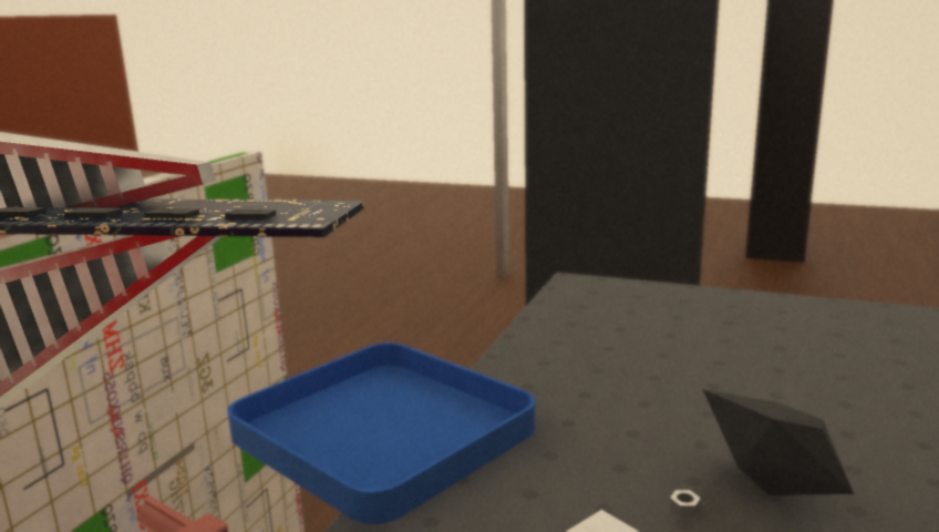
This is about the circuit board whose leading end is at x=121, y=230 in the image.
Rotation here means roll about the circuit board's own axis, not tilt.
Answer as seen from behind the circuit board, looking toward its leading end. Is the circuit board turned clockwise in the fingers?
no
